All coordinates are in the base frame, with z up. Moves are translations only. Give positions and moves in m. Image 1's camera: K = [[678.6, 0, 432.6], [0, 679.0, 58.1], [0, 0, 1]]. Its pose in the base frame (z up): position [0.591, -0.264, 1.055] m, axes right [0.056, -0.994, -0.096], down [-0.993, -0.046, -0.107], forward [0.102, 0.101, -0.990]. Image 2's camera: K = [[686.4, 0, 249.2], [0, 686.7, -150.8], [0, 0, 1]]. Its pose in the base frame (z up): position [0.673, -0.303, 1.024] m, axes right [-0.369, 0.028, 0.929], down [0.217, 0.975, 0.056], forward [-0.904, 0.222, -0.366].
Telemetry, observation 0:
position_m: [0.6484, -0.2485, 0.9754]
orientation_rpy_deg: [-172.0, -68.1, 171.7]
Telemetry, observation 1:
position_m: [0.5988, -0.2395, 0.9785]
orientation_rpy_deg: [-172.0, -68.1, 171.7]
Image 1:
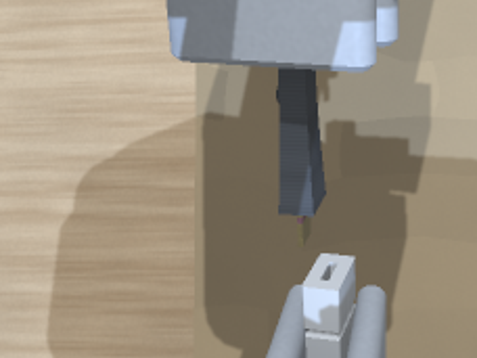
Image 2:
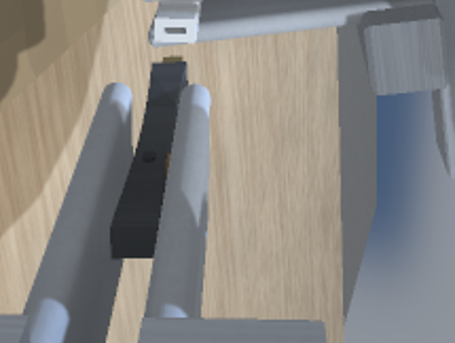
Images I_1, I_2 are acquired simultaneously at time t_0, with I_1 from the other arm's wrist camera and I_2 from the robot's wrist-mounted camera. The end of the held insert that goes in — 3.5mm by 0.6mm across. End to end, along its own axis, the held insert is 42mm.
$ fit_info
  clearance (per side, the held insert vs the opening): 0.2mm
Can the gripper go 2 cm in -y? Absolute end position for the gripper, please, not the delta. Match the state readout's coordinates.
[0.5988, -0.2595, 0.9785]

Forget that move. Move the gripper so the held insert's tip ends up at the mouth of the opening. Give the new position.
[0.5949, -0.2426, 0.9770]

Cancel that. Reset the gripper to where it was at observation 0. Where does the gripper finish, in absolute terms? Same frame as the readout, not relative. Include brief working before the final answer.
Now at [0.5988, -0.2395, 0.9785]
Move by [0.0496, -0.0090, -0.0031]
x: 0.5988 + 0.0496 = 0.6484
y: -0.2395 - 0.0090 = -0.2485
z: 0.9785 - 0.0031 = 0.9754
Answer: [0.6484, -0.2485, 0.9754]
